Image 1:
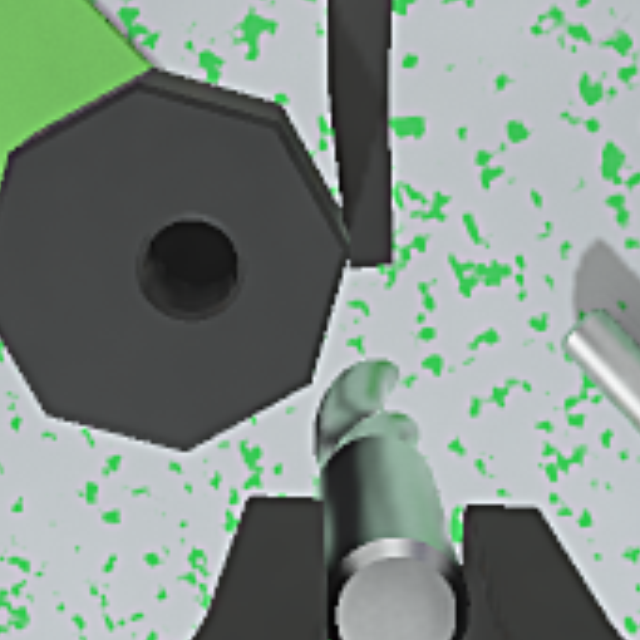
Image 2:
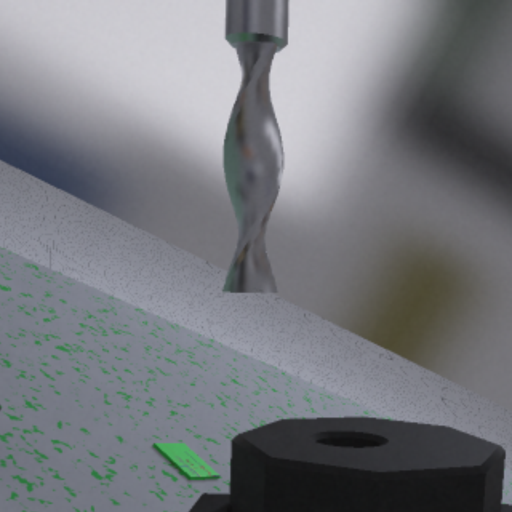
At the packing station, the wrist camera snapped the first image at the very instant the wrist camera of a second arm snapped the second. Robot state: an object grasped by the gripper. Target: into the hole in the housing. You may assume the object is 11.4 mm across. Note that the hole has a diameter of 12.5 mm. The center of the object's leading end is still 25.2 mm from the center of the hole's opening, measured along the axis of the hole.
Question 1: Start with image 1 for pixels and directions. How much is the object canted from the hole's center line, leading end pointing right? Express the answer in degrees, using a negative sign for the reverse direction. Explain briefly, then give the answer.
Leading end at (359, 394)
50 mm back along its center line: (378, 505)
If it were straight, that would be at (376, 526)
The difference has a component of 2.1 px right
At about 10.74 px/mm, that's 2.1 / 10.74 = 0.2 mm
Its back end leans asin(0.2 / 50) = 0° that way
Answer: 0
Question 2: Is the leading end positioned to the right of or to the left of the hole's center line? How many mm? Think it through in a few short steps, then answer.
Leading end at (359, 394), hole at (190, 267)
Gap along the axis ≈ 25.2 mm
Pushed straight in, it lands at (353, 347)
Its miss has a component of 161.3 px right
Scale that way ≈ 7.57 px/mm
Offset = 161.3 / 7.57 = 21.3 mm
Answer: 21.3 mm right
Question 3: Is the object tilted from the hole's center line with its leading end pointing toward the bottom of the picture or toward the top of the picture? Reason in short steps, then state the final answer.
Leading end at (359, 394)
50 mm back along its center line: (378, 505)
If it were straight, that would be at (376, 526)
The difference has a component of 21.2 px toward the top of the picture
At about 10.35 px/mm, that's 21.2 / 10.35 = 2.0 mm
Its back end leans asin(2.0 / 50) = 2° that way, so its leading end points toward the bottom of the picture
Answer: down
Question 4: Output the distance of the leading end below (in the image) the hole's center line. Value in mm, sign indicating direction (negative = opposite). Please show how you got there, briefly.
Leading end at (359, 394), hole at (190, 267)
Gap along the axis ≈ 25.2 mm
Pushed straight in, it lands at (353, 347)
Its miss has a component of 81.7 px toward the bottom of the picture
Scale that way ≈ 7.41 px/mm
Offset = 81.7 / 7.41 = 11.0 mm
Answer: 11.0
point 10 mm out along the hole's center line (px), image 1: (186, 281)
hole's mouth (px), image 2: (349, 438)
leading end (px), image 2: (250, 292)
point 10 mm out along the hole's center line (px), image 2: (352, 384)
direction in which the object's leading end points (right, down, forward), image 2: [-0.05, 0.99, 0.16]
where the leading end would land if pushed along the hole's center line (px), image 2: (245, 420)
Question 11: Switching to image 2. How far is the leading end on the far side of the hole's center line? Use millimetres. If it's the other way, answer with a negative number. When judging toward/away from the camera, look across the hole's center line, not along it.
13.8
